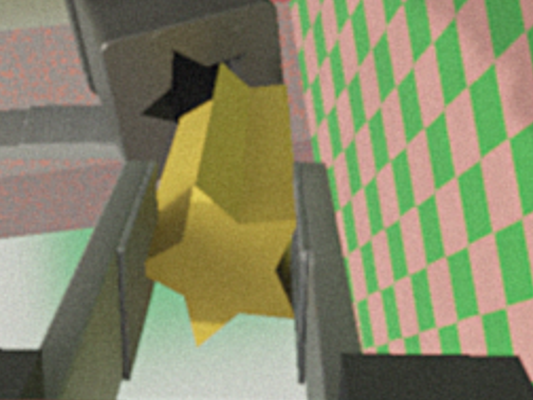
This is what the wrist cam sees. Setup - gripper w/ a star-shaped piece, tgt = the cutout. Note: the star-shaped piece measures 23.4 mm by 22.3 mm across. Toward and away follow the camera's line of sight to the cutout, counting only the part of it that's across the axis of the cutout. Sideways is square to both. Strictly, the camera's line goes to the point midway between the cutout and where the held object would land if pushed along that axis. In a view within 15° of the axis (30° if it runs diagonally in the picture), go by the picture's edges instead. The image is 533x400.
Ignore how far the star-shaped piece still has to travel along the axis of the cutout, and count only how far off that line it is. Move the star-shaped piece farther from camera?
No
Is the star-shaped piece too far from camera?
Yes
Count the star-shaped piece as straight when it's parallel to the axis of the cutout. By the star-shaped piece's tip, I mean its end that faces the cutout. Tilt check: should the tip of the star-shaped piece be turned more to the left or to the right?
left
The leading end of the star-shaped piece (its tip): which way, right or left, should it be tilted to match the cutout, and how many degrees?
Left, 8°
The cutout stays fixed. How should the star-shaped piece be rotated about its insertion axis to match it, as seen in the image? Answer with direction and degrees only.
counterclockwise 9 degrees
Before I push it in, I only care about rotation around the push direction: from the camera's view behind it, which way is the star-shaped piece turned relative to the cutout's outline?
Clockwise
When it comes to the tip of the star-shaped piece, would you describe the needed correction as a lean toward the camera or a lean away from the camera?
Toward
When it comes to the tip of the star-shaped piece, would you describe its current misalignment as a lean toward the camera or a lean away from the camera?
Away
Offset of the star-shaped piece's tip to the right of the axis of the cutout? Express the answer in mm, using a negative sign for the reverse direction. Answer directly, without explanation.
5
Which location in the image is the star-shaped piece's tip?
(239, 118)
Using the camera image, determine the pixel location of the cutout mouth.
(201, 98)
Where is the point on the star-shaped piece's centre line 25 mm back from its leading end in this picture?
(236, 149)
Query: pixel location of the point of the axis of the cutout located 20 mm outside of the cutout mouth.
(226, 146)
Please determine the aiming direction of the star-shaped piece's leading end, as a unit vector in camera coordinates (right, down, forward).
[0.04, -0.40, 0.92]
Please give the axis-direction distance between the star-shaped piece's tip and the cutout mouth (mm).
10
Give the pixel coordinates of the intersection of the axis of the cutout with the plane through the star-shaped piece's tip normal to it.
(212, 121)
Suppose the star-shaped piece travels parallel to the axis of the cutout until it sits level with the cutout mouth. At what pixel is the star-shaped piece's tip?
(226, 96)
